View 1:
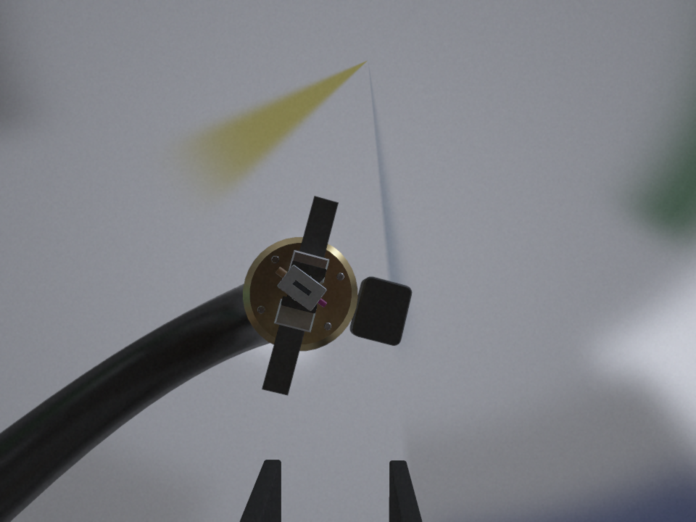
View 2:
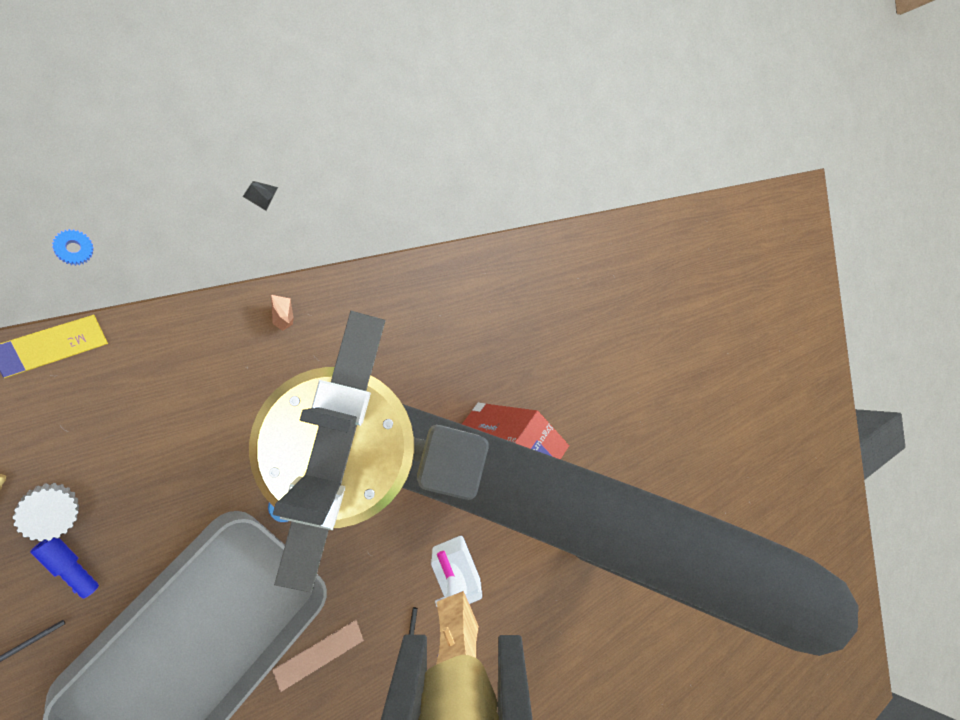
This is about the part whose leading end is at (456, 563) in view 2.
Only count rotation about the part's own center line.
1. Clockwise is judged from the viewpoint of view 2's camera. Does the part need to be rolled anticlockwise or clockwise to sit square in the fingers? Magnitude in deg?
clockwise, 22°
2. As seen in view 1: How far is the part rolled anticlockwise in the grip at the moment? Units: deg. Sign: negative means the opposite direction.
-22
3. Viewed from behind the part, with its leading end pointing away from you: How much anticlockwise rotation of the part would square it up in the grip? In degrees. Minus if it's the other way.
-22
